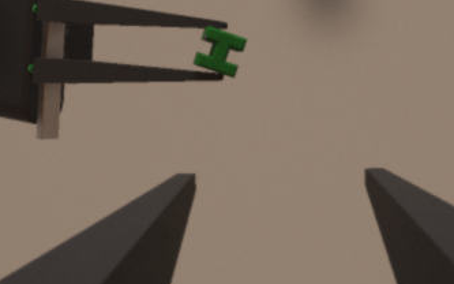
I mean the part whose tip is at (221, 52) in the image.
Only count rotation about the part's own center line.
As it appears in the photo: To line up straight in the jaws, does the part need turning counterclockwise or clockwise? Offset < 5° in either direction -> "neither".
Counterclockwise
